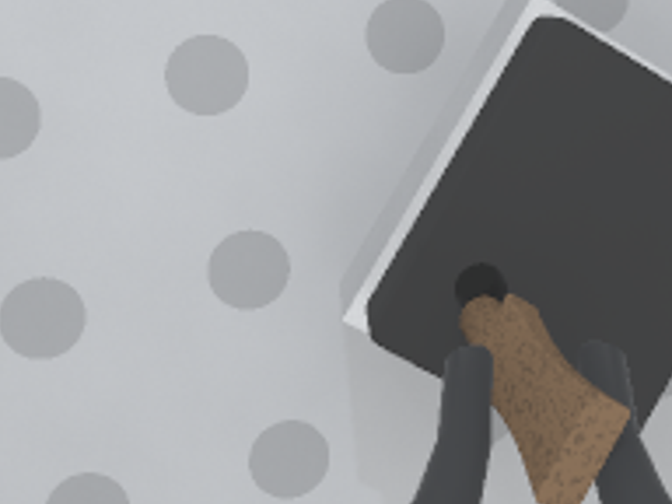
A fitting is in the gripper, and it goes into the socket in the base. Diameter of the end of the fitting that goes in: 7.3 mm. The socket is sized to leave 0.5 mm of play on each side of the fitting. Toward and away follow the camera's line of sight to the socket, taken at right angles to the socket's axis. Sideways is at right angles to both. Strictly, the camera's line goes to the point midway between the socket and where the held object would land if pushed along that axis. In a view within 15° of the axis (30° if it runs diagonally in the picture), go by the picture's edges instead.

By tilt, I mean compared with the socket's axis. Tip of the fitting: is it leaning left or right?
Left.
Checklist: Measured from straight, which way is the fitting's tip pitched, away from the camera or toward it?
The tip is pitched 4° toward the camera.
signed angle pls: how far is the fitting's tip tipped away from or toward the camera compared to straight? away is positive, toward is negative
-4°
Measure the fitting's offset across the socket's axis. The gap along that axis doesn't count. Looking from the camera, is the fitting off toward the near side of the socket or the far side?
Far side
